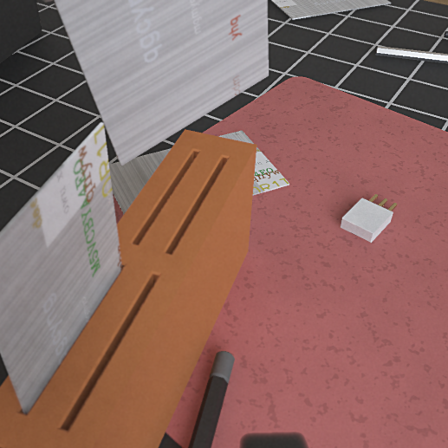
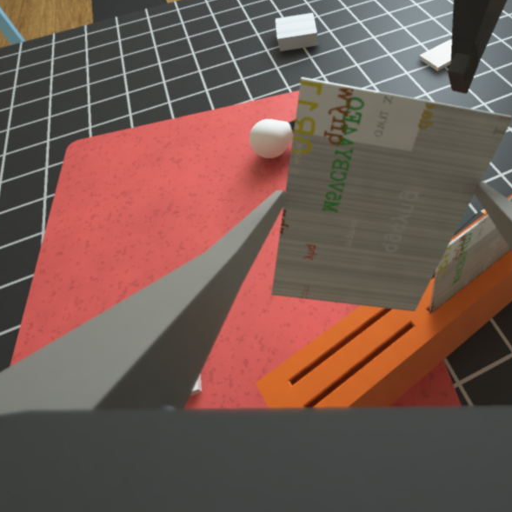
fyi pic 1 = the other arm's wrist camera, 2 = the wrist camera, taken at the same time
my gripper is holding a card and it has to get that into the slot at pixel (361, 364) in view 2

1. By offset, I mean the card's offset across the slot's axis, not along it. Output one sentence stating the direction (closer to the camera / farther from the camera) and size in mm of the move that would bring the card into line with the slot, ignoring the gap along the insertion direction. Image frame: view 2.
Move it 12.4 mm closer to the camera.
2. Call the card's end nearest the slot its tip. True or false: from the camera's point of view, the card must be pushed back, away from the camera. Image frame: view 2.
False
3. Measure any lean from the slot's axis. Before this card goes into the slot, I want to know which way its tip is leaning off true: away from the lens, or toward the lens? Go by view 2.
Toward the lens
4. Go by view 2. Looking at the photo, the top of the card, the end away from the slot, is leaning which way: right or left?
right
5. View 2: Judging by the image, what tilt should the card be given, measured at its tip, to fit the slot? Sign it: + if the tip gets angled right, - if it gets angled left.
18°
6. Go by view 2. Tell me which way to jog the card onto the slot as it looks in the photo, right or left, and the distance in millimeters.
Right, 1.8 millimeters
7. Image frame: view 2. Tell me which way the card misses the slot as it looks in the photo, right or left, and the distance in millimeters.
Left, 1.8 millimeters
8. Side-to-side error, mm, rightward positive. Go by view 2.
-1.8 mm
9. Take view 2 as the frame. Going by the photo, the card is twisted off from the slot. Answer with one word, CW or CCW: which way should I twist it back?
CCW
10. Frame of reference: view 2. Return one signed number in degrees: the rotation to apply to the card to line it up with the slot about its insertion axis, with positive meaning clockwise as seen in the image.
-36
